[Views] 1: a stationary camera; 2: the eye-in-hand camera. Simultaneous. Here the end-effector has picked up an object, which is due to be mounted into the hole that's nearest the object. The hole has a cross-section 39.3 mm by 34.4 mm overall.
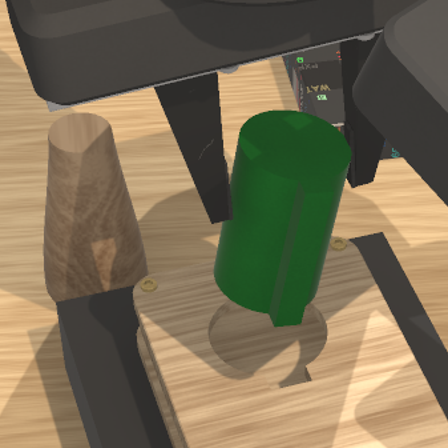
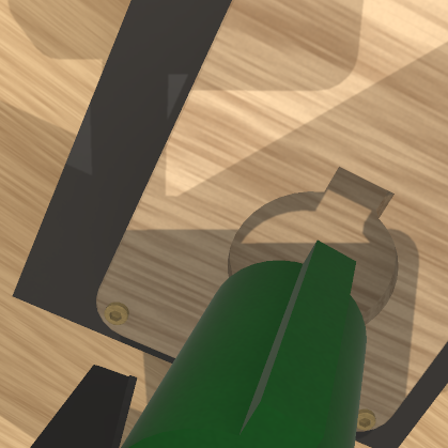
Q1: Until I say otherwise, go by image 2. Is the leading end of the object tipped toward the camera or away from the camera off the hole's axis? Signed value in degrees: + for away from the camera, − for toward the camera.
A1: 5.2
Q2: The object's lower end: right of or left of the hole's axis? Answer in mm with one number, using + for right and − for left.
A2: -5.0
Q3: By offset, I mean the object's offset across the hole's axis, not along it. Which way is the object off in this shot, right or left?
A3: It's off to the left.
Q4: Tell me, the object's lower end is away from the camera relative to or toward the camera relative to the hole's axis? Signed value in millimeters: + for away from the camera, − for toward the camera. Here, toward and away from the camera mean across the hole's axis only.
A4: 6.0
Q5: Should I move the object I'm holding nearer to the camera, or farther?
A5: I should move it nearer.
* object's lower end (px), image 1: (266, 277)
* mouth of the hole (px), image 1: (268, 331)
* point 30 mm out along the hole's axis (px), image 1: (267, 254)
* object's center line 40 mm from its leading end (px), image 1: (290, 166)
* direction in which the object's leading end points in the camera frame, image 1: [-0.19, 0.69, 0.70]
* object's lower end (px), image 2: (285, 335)
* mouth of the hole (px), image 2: (312, 269)
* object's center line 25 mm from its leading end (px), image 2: (255, 419)
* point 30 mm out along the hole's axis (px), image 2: (313, 364)
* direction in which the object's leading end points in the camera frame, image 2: [0.17, -0.30, 0.94]
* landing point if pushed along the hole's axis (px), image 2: (287, 294)
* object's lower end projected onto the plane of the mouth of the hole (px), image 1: (266, 312)
